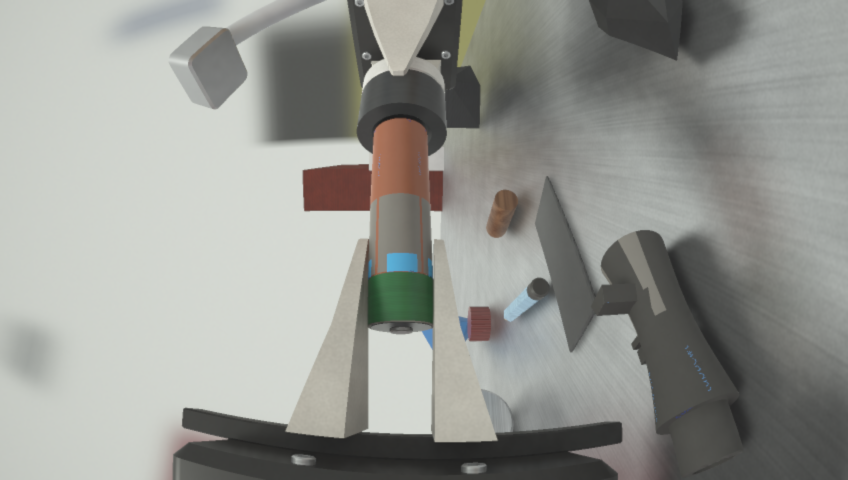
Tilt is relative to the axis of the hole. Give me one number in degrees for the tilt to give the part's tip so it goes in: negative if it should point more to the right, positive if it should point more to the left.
-2°
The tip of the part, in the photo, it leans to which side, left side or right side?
left
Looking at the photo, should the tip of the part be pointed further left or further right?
It should be pointed further right.
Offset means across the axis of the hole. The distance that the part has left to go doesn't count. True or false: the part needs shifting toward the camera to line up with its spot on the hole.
False
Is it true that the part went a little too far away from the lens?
No
